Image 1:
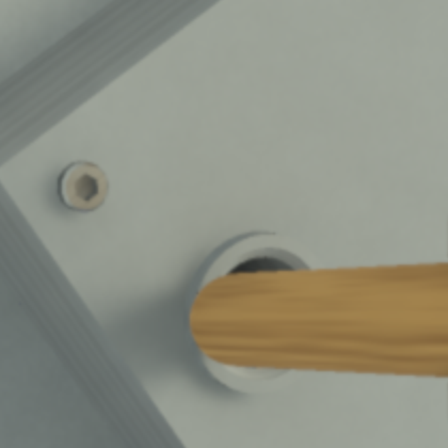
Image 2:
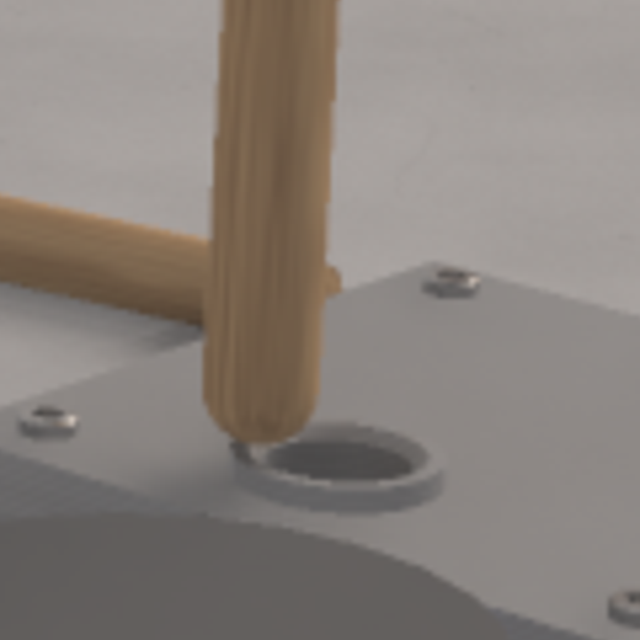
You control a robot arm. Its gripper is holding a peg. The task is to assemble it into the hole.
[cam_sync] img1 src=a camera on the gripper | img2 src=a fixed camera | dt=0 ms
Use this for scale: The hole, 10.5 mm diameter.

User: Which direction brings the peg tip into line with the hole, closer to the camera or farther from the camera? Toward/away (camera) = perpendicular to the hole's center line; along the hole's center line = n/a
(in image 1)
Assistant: farther
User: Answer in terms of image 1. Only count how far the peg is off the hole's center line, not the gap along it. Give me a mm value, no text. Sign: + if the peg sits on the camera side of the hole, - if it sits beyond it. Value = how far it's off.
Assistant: 5.4
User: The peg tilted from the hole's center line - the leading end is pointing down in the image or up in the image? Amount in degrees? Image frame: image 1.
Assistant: down, 10 degrees
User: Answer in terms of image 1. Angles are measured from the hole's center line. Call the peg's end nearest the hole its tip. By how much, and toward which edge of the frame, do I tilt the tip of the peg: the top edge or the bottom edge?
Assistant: 10° toward the top edge
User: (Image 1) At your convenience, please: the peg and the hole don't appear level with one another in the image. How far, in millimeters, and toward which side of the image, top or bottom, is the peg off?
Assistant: Toward the bottom, 2.0 mm
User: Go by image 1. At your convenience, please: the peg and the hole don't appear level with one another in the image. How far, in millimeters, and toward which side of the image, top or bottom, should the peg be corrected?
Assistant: Toward the top, 2.0 mm
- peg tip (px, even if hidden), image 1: [213, 320]
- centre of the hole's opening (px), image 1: [265, 314]
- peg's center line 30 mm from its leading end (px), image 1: [429, 320]
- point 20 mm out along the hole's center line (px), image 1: [390, 357]
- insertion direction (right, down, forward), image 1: [-0.49, -0.17, 0.86]
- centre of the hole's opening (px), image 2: [338, 452]
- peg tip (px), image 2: [257, 443]
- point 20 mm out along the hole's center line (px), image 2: [353, 171]
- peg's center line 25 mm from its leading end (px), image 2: [276, 80]
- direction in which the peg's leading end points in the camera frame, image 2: [-0.05, 1.00, 0.04]
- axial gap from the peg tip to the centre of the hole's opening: 0.8 mm
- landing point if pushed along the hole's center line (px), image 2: [257, 455]
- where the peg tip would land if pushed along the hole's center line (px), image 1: [208, 318]
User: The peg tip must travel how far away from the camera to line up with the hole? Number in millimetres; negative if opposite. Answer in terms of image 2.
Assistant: 1.8
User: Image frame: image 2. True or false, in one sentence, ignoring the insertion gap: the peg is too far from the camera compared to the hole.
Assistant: False, it is not too far from the camera.
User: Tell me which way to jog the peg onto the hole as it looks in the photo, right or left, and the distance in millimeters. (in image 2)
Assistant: Right, 5.5 millimeters
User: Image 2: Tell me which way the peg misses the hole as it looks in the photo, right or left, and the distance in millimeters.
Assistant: Left, 5.5 millimeters
